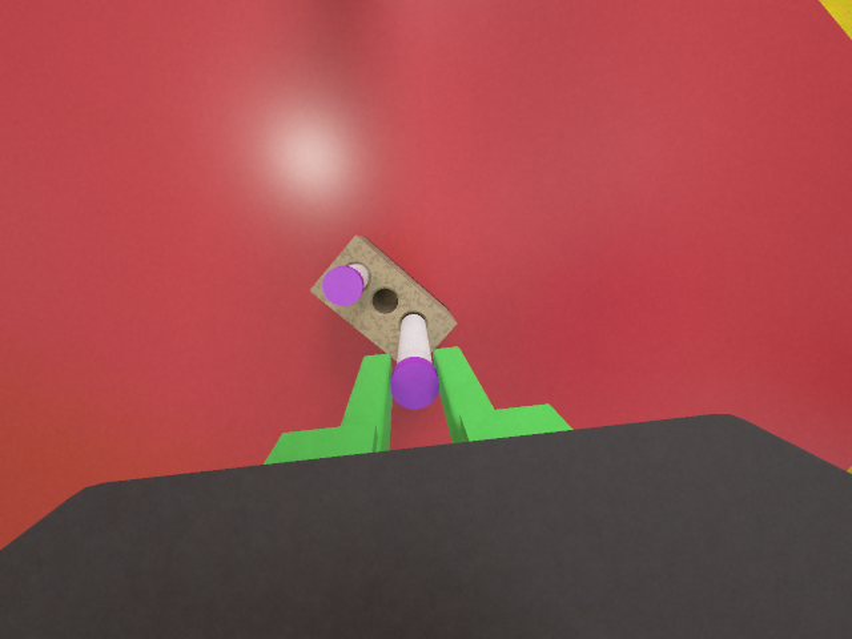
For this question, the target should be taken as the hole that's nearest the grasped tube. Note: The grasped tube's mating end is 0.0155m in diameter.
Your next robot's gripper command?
It's lined up and straight, so slide it straight in.
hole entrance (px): [413, 325]
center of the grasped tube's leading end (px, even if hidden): [413, 326]
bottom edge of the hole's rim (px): [413, 337]
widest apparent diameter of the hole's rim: 25 px
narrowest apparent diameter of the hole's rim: 25 px
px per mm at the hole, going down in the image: 1.6
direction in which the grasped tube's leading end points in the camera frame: [-0.04, -0.22, 0.98]
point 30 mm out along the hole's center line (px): [414, 336]
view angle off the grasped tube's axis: 14 degrees
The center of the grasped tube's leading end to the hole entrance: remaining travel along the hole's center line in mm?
Can't tell exactly from nearly end-on: roughly 0 to 19 mm. A look from the side would help.
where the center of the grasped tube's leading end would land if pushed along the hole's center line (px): [413, 325]
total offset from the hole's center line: 0 mm
